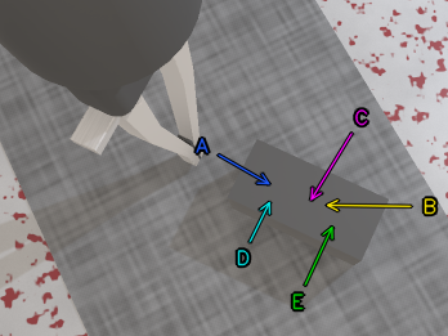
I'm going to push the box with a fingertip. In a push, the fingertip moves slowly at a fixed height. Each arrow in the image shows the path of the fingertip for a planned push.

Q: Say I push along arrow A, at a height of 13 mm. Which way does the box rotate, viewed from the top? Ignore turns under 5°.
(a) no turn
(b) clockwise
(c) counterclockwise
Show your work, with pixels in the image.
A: The push goes from (218, 155) to (268, 183).
In the image, it goes mostly right.
The center of mass is at (306, 204).
The push's line passes through the center of mass.
Pushing right, through the center of mass, slides it with almost no turn.
Answer: a
